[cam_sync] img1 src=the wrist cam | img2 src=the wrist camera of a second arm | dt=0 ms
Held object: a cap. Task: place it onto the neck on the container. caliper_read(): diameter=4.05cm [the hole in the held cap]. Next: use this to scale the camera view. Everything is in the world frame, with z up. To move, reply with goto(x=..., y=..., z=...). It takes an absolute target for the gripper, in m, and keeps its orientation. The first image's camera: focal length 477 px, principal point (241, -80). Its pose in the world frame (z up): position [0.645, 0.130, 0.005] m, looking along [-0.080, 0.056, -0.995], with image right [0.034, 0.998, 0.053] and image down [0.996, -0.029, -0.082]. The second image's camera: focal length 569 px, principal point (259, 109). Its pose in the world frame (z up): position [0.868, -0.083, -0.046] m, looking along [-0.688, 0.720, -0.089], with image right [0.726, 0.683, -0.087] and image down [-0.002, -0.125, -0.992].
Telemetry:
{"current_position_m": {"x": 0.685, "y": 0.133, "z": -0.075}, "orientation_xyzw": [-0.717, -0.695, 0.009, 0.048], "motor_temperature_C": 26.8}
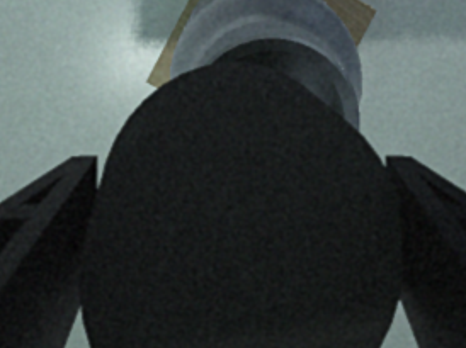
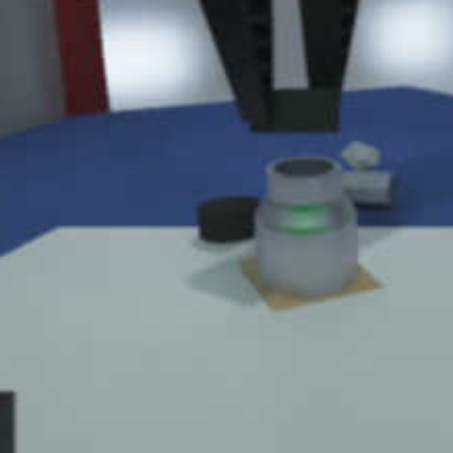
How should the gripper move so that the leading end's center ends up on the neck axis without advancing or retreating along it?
goto(x=0.682, y=0.142, z=-0.074)
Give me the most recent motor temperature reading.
26.8 C
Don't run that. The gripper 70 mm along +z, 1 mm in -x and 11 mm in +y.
goto(x=0.684, y=0.144, z=-0.005)
